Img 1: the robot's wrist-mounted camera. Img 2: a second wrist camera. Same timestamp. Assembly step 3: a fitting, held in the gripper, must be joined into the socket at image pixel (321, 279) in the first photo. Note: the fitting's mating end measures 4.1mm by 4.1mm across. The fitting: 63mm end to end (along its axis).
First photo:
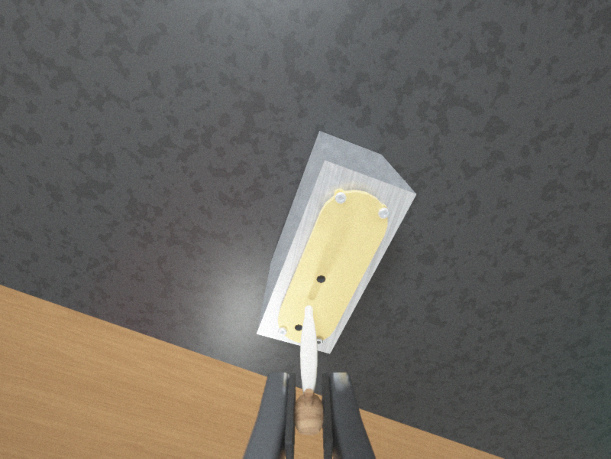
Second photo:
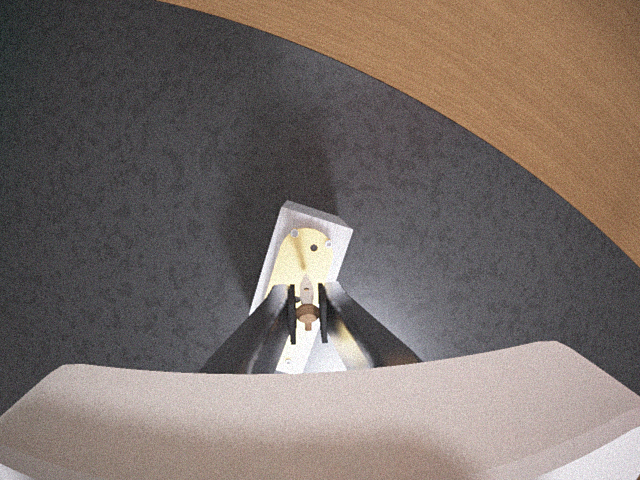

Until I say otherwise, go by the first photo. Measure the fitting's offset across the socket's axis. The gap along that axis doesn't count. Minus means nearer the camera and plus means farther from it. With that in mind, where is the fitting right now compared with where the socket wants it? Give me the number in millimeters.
+15 mm

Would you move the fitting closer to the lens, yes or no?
Yes

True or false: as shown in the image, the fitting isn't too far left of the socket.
False
